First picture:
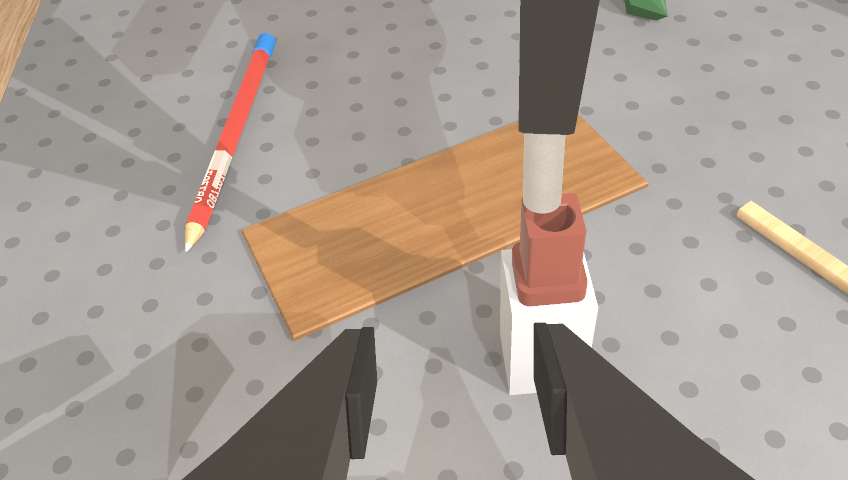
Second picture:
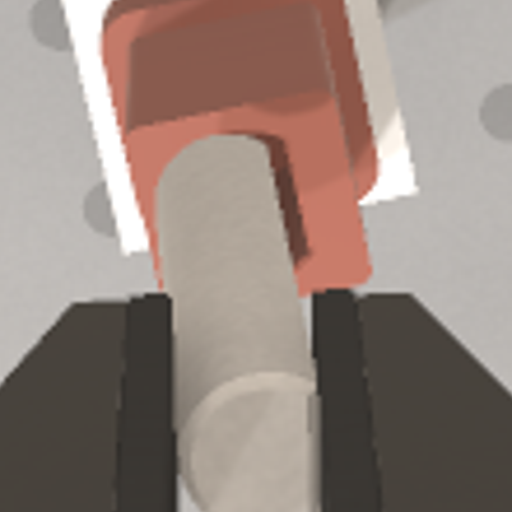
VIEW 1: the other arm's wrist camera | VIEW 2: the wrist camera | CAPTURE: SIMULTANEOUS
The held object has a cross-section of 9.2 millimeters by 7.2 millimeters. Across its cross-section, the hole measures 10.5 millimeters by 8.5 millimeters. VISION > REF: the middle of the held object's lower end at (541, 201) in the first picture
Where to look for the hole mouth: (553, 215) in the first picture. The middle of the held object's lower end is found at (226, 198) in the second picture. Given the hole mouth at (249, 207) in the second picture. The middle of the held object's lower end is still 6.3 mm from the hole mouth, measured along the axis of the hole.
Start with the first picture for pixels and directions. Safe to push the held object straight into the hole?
No. Roll the held object 11° counterclockwise, as seen from its back end. Shift the held object 3.1 mm right and 1.7 mm away from the camera. Then guide it straight in.

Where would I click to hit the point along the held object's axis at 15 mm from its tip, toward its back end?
(543, 155)

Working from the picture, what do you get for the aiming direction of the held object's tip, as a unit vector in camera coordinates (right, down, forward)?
[0.08, 0.68, 0.73]

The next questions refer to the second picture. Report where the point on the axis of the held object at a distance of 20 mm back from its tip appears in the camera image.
(246, 320)

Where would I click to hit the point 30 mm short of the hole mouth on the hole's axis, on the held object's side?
(266, 403)

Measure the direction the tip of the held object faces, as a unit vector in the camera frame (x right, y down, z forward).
[-0.03, -0.28, 0.96]

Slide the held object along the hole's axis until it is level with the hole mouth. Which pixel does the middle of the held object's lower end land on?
(223, 164)

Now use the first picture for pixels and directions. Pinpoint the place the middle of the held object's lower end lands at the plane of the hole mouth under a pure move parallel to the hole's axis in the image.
(540, 219)
